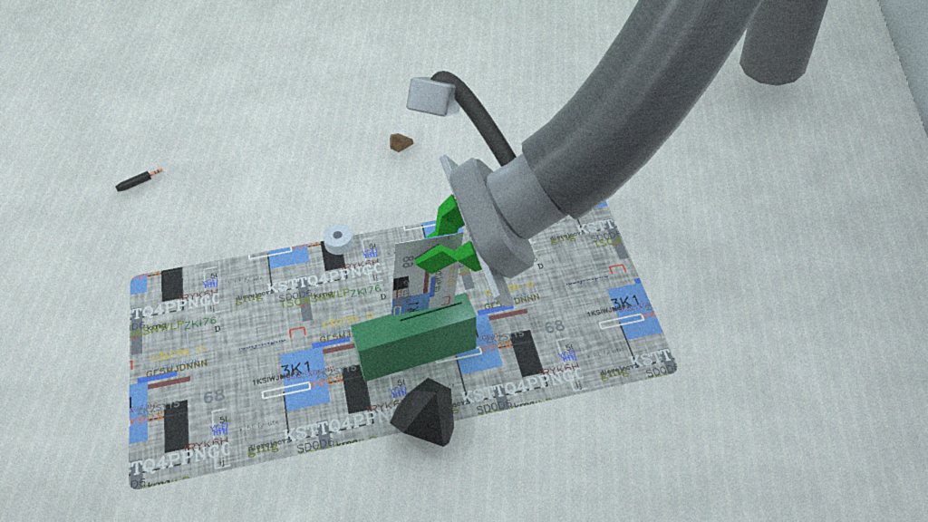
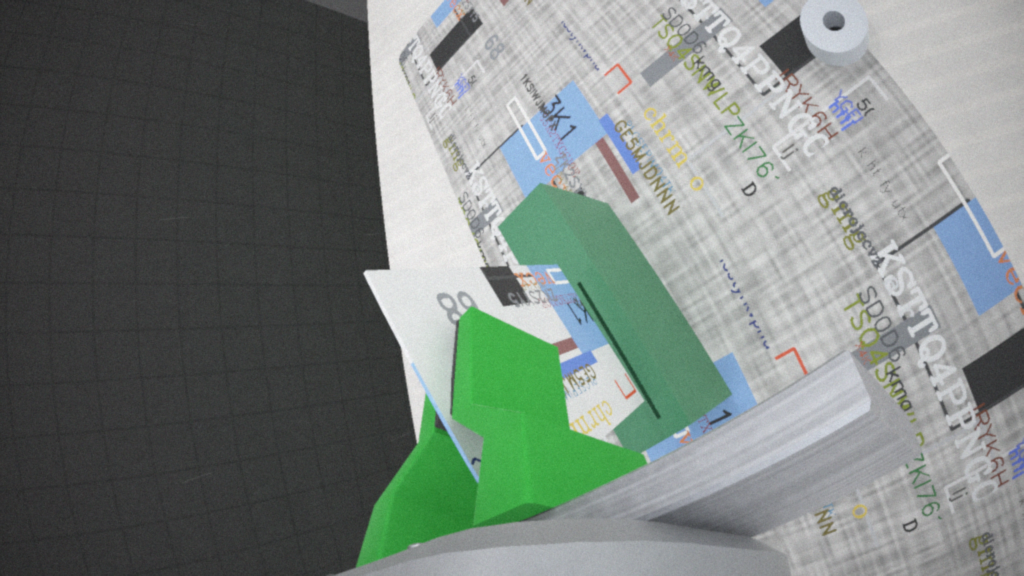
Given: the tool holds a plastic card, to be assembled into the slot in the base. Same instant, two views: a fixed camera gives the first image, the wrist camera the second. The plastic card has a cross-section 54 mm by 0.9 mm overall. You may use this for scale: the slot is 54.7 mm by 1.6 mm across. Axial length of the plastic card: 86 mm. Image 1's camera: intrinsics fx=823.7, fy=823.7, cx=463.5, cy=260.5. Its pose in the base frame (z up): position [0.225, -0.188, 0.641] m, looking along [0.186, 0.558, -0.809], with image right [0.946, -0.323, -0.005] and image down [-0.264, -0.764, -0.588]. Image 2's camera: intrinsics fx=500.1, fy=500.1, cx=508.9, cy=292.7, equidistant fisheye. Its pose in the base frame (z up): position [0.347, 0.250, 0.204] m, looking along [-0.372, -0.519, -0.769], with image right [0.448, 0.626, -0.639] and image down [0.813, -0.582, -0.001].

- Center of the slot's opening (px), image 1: (431, 311)
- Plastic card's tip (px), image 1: (422, 309)
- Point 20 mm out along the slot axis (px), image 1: (430, 298)
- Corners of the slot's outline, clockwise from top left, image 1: (400, 319), (460, 302), (461, 303), (401, 320)
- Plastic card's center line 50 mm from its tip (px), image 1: (426, 269)
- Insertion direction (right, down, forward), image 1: [0.01, 0.59, 0.81]
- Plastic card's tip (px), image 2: (599, 332)
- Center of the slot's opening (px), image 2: (617, 348)
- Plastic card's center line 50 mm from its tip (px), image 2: (524, 358)
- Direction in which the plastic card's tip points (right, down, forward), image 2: [0.52, -0.06, 0.85]
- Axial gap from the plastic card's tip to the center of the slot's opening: 6 mm
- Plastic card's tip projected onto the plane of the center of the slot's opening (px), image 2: (608, 330)
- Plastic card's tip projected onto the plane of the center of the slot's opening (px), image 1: (423, 313)

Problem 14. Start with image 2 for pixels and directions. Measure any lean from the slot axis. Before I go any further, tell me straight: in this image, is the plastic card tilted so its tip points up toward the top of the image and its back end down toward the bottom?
Yes

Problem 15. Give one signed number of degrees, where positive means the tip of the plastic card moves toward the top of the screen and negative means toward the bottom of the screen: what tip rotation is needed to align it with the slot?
-5

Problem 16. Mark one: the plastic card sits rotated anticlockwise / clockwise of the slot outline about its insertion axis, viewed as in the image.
clockwise

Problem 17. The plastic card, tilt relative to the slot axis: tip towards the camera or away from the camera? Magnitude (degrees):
Away, 7°

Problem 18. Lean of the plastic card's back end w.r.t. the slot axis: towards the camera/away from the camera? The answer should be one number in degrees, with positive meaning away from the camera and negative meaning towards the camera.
-7

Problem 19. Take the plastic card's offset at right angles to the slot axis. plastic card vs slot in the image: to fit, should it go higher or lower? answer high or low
low

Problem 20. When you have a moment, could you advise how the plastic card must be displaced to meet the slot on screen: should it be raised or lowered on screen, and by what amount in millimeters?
Lowered, 6 mm

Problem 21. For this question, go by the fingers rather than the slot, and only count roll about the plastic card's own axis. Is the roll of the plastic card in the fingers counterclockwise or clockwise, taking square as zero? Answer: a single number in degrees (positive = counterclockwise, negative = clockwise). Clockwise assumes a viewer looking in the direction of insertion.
-1

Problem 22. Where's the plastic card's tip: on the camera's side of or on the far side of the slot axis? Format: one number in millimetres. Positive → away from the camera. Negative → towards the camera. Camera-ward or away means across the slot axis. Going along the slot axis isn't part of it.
+3
